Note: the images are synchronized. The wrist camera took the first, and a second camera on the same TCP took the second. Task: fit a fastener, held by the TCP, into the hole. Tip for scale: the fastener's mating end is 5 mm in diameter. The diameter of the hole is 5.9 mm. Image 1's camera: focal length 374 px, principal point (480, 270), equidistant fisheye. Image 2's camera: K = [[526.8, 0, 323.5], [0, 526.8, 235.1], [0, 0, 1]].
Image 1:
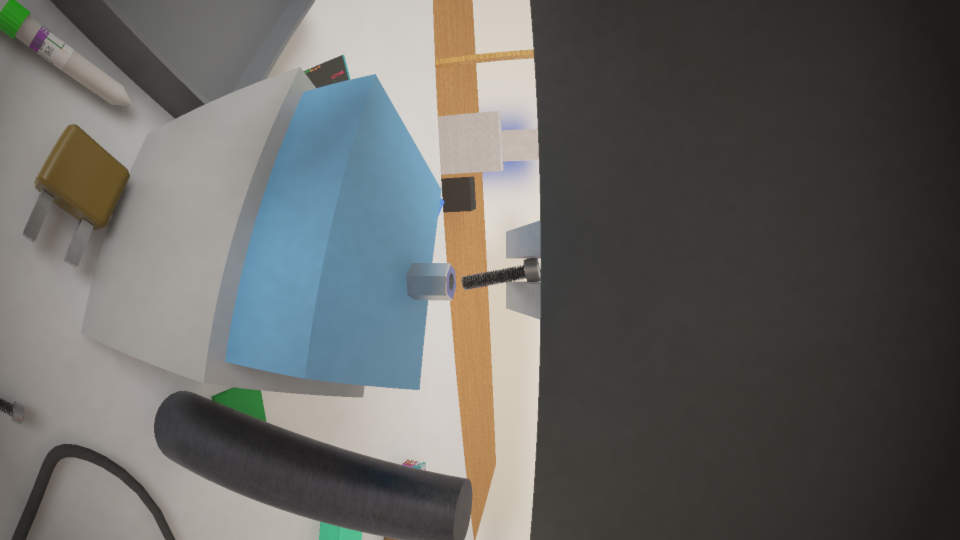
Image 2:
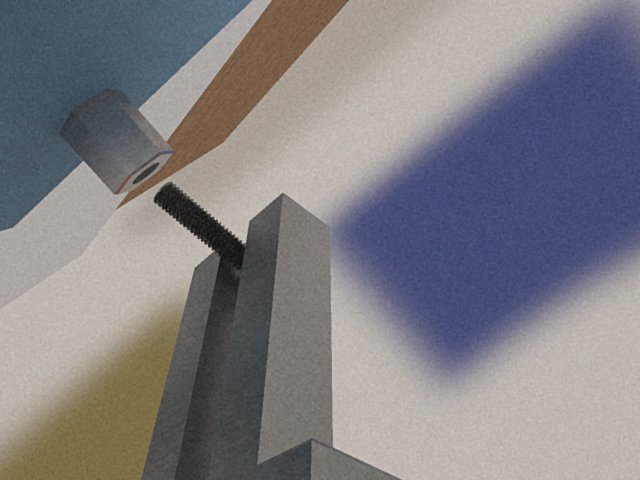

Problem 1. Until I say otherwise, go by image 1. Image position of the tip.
(463, 283)
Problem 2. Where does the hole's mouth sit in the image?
(451, 282)
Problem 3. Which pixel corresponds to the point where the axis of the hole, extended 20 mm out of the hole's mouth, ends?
(511, 282)
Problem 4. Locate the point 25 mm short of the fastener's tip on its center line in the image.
(538, 269)
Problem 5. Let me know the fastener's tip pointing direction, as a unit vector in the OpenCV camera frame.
[-0.96, 0.19, 0.20]
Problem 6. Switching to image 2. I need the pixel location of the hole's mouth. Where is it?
(146, 173)
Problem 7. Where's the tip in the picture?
(162, 191)
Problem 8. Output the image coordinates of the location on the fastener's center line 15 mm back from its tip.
(228, 246)
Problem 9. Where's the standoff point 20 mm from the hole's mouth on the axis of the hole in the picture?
(222, 259)
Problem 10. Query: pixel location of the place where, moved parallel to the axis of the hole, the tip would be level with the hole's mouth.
(146, 173)
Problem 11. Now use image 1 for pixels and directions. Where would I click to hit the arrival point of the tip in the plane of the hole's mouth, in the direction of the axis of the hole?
(451, 283)
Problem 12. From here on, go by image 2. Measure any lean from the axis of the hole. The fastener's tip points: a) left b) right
a
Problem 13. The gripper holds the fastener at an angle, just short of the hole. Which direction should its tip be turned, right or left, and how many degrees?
Right, 8.5 degrees
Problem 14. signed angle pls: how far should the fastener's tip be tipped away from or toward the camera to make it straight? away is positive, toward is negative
-6.7°
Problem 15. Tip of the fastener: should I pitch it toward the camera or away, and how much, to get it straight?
Toward, 6.7°
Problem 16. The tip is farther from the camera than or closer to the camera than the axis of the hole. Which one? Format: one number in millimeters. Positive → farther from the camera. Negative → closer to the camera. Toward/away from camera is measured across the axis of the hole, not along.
0.7
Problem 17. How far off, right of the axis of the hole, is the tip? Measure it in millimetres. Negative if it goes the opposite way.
0.1
